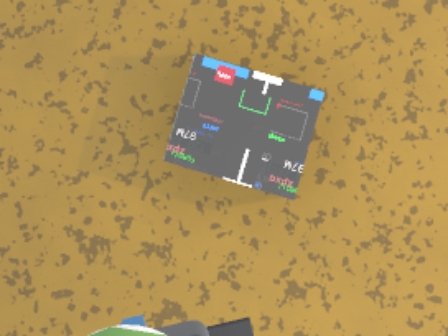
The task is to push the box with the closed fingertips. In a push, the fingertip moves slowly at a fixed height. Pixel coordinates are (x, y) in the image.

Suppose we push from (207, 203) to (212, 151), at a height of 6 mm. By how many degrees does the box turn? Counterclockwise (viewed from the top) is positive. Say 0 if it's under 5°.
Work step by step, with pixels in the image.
In the image, it goes mostly up.
The center of mass is at (242, 125).
The push's line passes left of the center of mass.
Pushing up, left of the center of mass, turns it clockwise.
Answer: -12
